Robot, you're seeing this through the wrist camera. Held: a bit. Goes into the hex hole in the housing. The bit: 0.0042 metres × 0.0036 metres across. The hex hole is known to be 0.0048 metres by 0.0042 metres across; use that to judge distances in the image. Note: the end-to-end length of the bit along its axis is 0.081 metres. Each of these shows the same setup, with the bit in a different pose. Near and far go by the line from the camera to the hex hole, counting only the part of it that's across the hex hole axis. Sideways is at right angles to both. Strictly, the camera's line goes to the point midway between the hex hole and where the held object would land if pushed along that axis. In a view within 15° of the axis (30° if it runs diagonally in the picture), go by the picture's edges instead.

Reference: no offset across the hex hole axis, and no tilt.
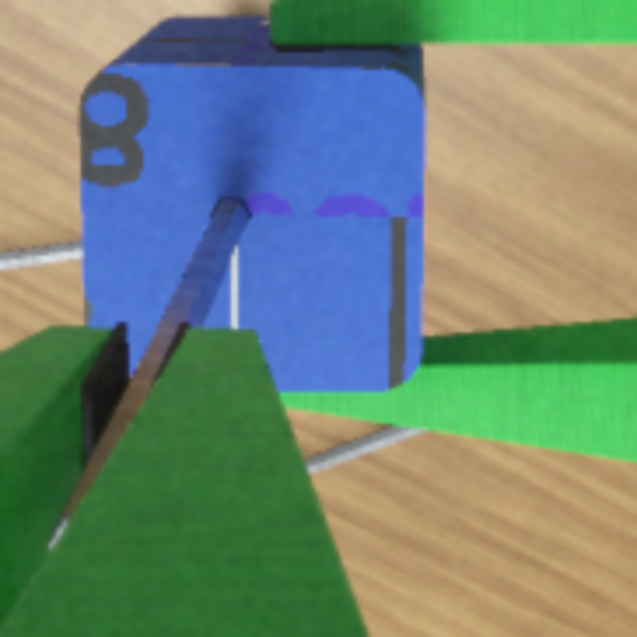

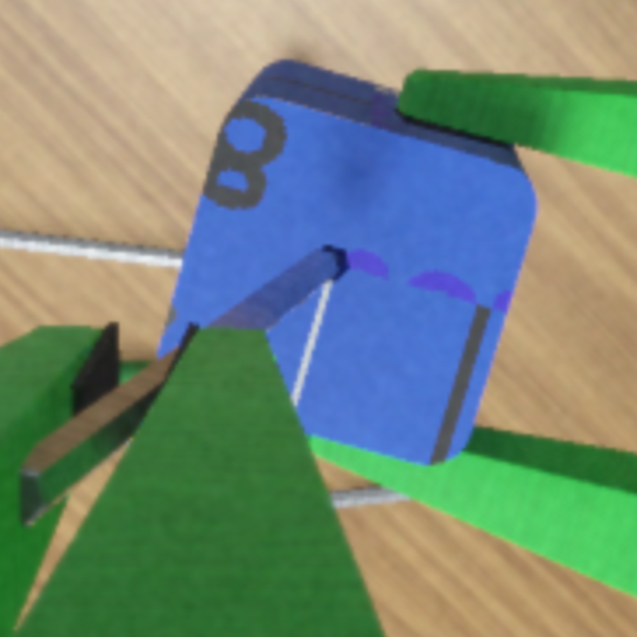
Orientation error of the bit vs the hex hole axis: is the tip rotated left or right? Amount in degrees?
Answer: 10.9 deg right
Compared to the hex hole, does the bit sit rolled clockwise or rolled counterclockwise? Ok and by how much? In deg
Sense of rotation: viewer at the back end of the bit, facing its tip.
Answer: 2.3 deg counterclockwise
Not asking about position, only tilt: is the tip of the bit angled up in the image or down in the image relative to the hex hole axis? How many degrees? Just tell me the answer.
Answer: 3.2 deg down
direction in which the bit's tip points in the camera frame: [0.17, -0.06, 0.98]
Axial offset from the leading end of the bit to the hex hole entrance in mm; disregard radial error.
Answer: Unclear from nearly end-on: probably 2 to 22 mm. A side view would settle it.

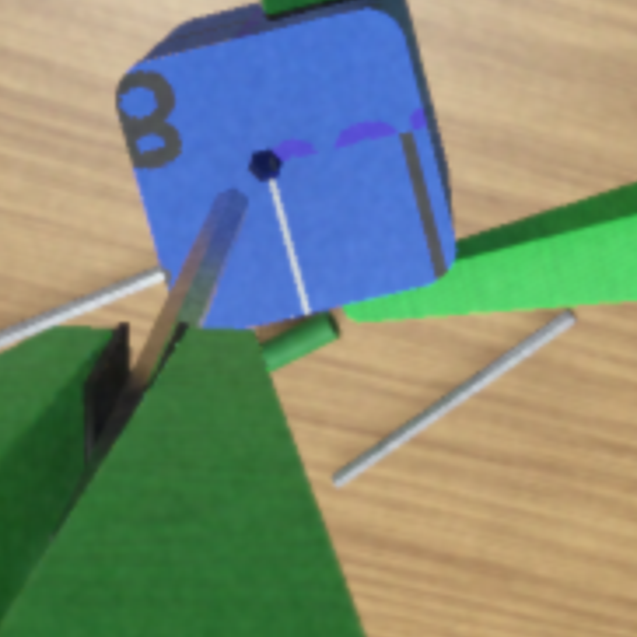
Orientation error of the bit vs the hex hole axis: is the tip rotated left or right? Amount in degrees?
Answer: 0.2 deg right
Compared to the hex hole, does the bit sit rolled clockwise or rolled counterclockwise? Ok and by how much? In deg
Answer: 7.0 deg counterclockwise
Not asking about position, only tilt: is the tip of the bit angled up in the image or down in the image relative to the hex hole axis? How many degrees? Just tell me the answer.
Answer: 1.4 deg up
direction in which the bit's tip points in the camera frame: [0.00, -0.19, 0.98]
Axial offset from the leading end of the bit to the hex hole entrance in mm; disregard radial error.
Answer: Unclear from nearly end-on: probably 22 to 43 mm. A side view would settle it.

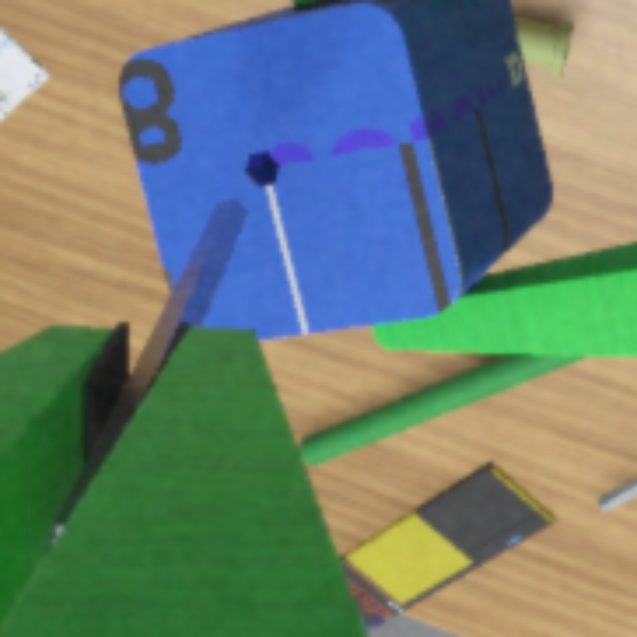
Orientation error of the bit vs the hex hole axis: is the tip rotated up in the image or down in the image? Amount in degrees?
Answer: 9.3 deg up
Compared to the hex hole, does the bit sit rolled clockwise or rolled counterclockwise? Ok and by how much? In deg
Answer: 0.9 deg clockwise
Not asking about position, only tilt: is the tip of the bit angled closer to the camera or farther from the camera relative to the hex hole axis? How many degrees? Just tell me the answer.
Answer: 17.7 deg farther
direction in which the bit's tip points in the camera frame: [0.00, -0.17, 0.99]
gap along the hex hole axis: 12.4 mm

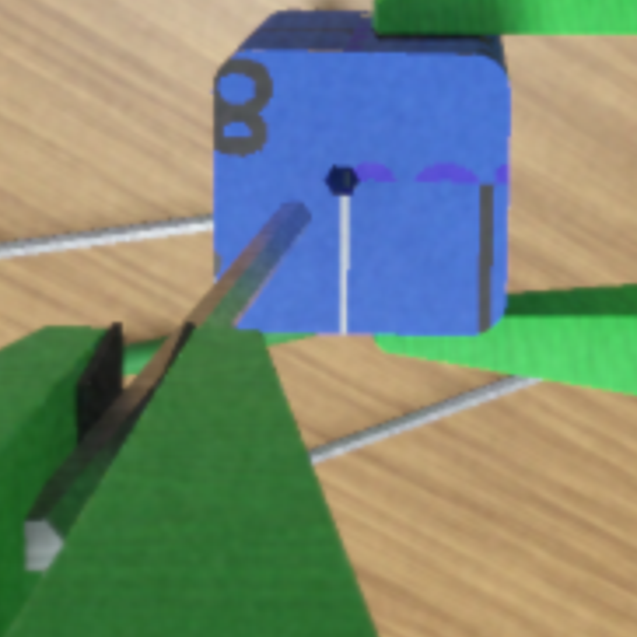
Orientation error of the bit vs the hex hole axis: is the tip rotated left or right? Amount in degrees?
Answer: 5.4 deg right
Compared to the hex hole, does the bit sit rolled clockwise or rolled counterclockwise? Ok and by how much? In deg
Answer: 8.2 deg counterclockwise
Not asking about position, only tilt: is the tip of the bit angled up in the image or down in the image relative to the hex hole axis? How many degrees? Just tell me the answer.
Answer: 0.0 deg
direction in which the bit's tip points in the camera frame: [0.12, -0.17, 0.98]
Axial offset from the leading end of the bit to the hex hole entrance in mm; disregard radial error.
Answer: Unclear from nearly end-on: probably 22 to 43 mm. A side view would settle it.

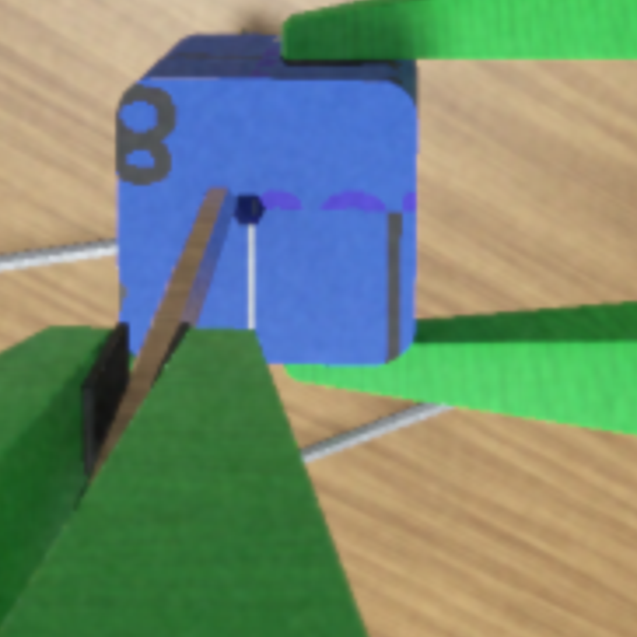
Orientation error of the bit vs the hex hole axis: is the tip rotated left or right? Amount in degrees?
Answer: 1.2 deg left
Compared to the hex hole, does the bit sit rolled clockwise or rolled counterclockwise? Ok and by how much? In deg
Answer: 0.0 deg
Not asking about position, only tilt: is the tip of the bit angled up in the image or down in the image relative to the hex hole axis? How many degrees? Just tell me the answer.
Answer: 2.1 deg up
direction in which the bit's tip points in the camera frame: [-0.02, -0.20, 0.98]
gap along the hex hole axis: 25.0 mm

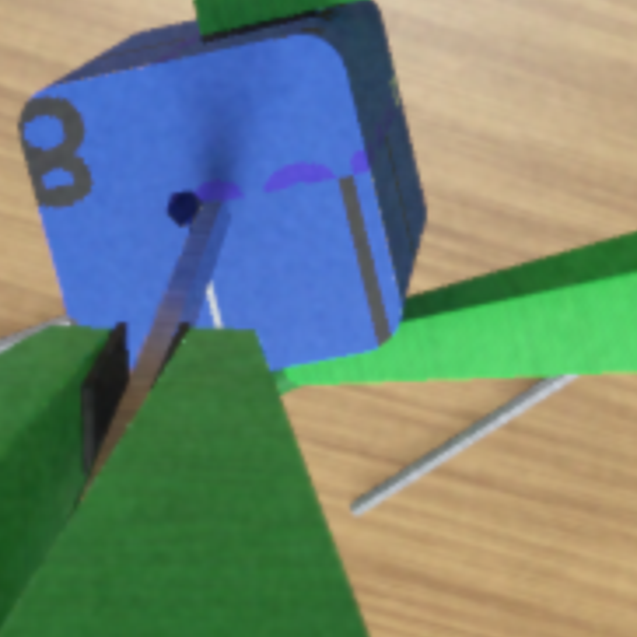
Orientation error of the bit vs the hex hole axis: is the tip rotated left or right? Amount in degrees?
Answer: 6.3 deg left
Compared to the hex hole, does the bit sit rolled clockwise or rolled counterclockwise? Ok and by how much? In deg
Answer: 13.5 deg clockwise
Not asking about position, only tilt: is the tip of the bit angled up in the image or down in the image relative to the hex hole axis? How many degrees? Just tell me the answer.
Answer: 0.8 deg down
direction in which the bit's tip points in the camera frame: [-0.04, -0.17, 0.99]
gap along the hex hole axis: 2.5 mm

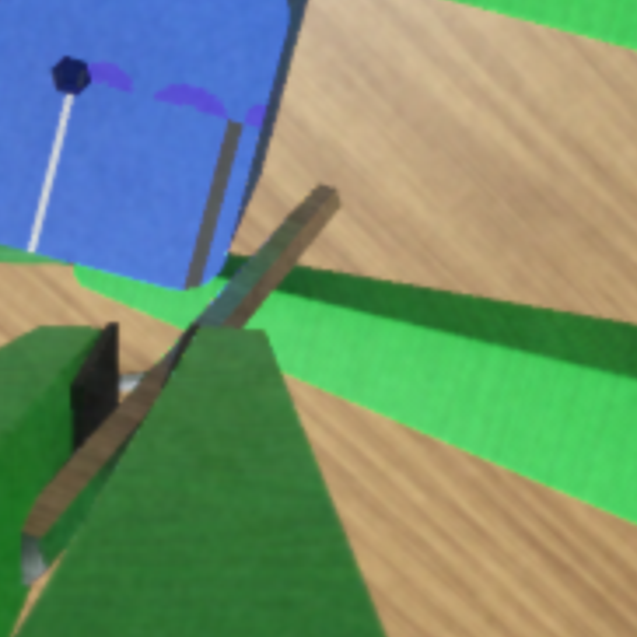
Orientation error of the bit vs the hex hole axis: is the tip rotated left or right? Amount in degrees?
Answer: 10.4 deg right
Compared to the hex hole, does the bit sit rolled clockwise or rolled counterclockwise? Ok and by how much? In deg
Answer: 0.4 deg counterclockwise
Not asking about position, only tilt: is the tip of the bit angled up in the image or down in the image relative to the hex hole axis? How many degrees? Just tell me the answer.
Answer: 2.2 deg up
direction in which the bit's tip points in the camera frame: [0.18, -0.21, 0.96]
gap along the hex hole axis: 0.9 mm
